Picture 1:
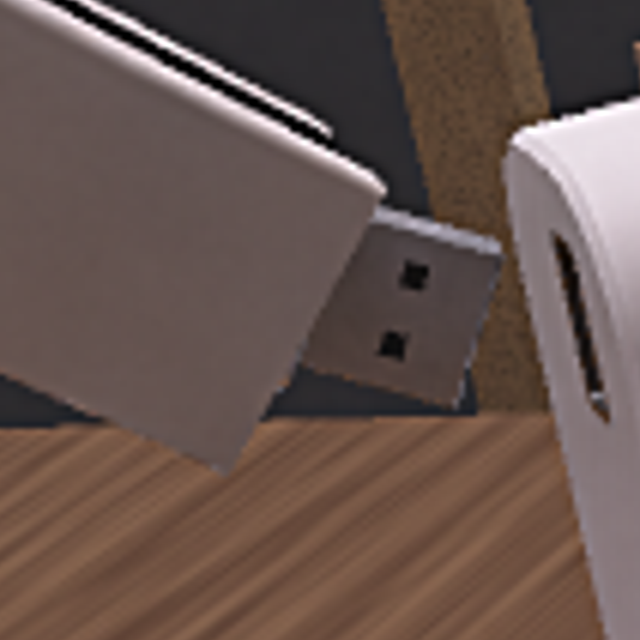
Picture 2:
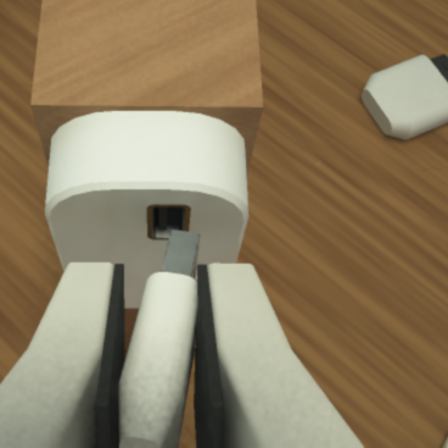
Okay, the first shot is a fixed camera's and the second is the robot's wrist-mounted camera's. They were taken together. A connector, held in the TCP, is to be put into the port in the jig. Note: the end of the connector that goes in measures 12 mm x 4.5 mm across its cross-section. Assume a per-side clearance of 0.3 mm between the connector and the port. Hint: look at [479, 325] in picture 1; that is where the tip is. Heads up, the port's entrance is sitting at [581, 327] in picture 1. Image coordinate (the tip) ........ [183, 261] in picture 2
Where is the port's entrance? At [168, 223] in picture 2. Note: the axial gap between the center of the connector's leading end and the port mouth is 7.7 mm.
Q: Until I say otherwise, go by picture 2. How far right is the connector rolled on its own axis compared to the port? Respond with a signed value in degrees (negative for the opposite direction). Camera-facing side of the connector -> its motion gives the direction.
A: 0

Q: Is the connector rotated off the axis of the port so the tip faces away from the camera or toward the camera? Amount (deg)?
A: away, 30°

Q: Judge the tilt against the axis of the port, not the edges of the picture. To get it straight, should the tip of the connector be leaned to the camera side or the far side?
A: Lean it 30° to the camera side.

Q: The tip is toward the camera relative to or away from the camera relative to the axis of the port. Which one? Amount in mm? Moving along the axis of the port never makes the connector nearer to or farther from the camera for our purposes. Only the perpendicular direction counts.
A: toward, 2.9 mm

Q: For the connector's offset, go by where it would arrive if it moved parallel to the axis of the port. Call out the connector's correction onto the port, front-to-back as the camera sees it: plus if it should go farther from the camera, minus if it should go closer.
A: +2.9 mm

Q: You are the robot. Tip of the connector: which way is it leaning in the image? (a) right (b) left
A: a

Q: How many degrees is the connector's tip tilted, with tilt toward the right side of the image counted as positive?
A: 8°
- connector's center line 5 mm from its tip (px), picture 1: [412, 306]
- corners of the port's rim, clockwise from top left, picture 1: [554, 239], [571, 254], [608, 416], [591, 398]
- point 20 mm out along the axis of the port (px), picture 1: [318, 400]
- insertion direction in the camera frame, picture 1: [0.92, -0.28, 0.28]
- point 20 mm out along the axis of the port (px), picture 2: [167, 344]
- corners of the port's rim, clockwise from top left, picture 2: [152, 206], [185, 206], [182, 237], [153, 237]
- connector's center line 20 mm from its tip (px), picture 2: [162, 356]
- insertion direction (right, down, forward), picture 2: [0.00, -0.88, 0.47]
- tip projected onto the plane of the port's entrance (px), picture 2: [183, 215]
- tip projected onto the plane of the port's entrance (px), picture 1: [580, 297]

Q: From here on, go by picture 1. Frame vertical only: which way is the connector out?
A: Toward the top

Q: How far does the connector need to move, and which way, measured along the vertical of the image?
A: 2.2 mm toward the bottom
